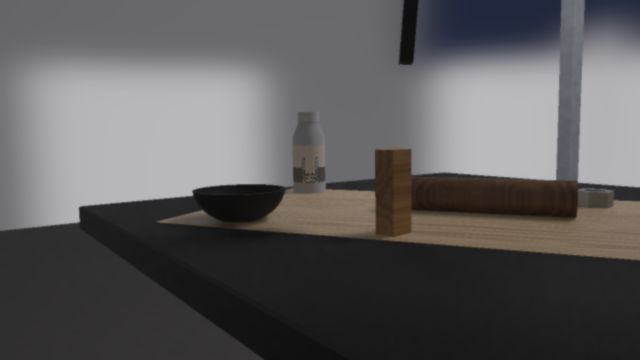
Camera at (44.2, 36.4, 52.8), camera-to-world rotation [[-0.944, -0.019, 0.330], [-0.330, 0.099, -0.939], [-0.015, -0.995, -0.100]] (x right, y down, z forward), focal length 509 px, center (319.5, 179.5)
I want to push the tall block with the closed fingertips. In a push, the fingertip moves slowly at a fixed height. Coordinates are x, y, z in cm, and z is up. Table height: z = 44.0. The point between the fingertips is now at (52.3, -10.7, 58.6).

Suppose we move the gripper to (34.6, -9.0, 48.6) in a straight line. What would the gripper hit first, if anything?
Nothing
